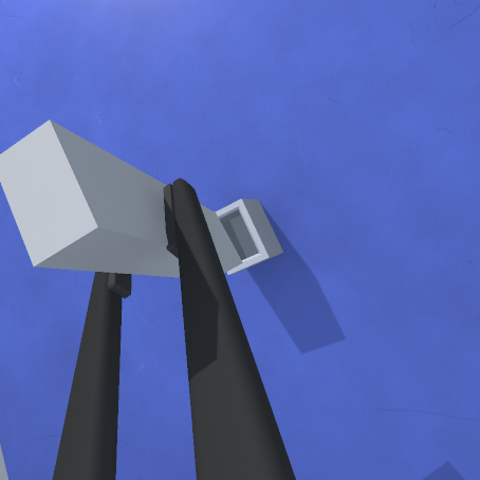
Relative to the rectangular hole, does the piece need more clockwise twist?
Yes.
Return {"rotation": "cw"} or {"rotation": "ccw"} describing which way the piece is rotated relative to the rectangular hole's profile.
{"rotation": "ccw"}
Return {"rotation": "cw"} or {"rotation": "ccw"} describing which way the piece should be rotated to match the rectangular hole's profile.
{"rotation": "cw"}
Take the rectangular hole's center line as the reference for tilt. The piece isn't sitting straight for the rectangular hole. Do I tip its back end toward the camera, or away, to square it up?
Away
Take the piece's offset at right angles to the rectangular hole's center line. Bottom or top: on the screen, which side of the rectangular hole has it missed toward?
bottom
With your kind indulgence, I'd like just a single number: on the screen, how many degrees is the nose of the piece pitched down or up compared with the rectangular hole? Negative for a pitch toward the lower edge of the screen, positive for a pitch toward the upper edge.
-7°
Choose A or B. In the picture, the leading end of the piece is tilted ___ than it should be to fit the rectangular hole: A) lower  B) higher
A
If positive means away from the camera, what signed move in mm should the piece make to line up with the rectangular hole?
+5.7 mm
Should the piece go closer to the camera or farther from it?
Farther
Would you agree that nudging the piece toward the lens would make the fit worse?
Yes
